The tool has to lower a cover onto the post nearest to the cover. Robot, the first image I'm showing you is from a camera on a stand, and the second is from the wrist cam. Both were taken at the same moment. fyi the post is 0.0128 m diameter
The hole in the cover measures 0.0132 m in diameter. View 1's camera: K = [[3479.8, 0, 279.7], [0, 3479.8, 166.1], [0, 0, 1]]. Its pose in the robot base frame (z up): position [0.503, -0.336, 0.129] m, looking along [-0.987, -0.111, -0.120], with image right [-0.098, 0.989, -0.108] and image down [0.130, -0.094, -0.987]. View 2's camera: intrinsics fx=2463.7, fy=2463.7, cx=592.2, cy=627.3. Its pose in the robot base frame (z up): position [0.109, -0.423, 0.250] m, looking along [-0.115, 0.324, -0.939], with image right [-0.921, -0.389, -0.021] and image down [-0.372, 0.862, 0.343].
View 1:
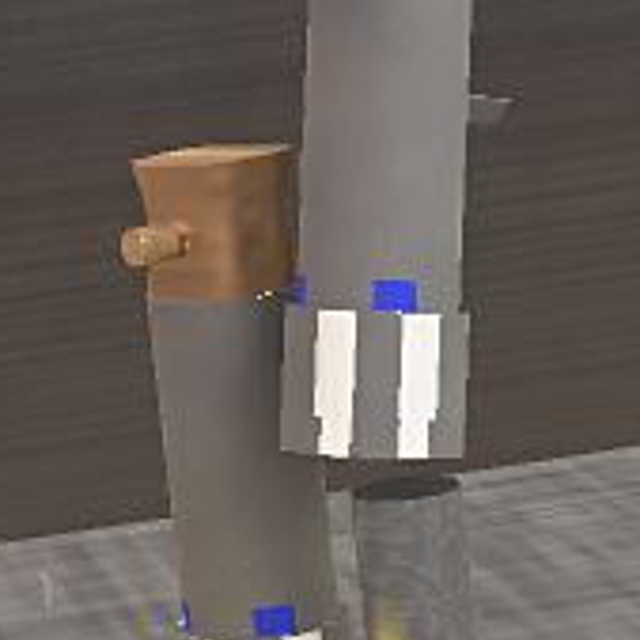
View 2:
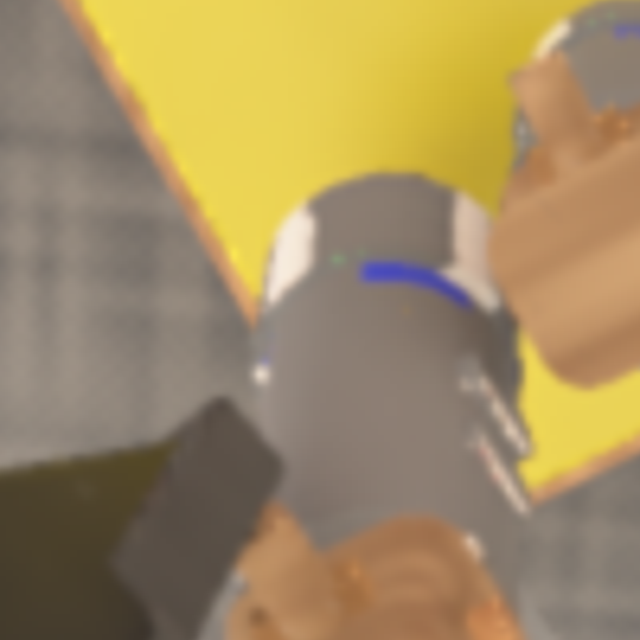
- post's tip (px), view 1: (405, 488)
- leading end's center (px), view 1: (371, 453)
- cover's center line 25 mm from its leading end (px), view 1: (380, 236)
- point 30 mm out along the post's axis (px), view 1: (378, 230)
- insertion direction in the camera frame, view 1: [0.11, 0.99, 0.12]
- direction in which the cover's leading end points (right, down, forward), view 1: [-0.04, 1.00, -0.01]
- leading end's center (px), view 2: (391, 292)
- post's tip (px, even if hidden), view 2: (358, 312)
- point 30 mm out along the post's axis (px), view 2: (313, 402)
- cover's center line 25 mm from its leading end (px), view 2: (386, 421)
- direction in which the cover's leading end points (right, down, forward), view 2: [-0.06, -0.51, 0.86]
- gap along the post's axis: 4.0 mm
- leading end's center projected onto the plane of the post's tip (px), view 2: (395, 282)
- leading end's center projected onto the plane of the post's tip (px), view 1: (374, 487)

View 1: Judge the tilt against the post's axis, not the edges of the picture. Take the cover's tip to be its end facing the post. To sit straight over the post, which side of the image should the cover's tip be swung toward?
Right

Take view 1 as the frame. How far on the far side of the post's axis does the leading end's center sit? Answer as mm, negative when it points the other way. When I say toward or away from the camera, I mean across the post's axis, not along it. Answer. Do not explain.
2.3

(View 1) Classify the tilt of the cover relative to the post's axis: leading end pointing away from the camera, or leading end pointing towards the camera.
towards

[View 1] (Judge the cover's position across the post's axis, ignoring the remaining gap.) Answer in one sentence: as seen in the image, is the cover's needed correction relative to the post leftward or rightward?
Its needed correction is rightward.

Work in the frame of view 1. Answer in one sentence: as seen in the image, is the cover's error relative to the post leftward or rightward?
Its error is leftward.

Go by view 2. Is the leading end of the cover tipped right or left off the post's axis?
left

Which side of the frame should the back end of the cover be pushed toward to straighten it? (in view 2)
Left
